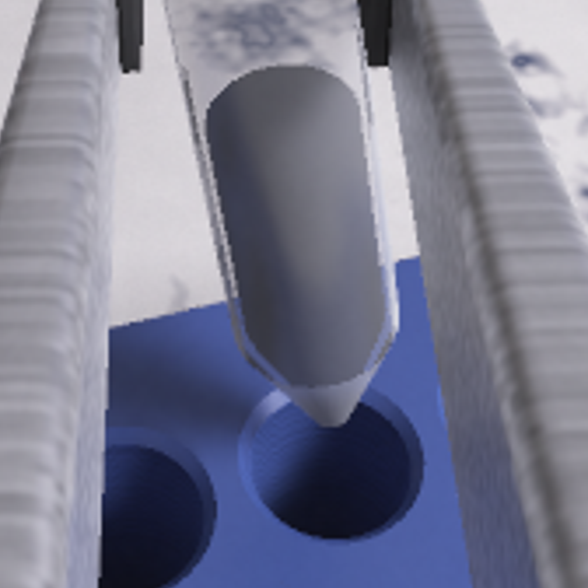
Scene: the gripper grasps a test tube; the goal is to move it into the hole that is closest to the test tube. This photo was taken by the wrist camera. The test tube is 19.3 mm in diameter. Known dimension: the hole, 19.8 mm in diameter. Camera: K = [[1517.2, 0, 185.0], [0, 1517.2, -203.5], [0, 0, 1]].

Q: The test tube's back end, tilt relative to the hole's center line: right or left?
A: Left

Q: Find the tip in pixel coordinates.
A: (330, 410)

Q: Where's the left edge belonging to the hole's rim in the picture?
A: (250, 449)

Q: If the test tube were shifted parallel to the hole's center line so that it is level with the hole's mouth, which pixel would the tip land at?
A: (329, 444)

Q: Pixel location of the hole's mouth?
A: (330, 456)

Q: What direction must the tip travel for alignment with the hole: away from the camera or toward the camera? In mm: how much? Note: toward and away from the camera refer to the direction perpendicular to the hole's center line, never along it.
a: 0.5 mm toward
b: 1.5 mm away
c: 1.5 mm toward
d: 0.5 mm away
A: c

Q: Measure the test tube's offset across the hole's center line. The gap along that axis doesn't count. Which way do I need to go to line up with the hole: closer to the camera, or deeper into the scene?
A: Closer to the camera.

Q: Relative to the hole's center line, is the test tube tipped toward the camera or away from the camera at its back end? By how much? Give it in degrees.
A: Toward, 1°

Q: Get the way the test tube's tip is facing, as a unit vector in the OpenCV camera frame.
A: [0.15, 0.84, 0.52]

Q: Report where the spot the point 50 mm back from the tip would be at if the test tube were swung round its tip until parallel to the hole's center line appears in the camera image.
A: (343, 102)

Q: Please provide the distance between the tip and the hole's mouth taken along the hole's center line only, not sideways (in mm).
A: 6.8 mm

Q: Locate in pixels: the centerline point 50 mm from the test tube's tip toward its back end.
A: (280, 107)
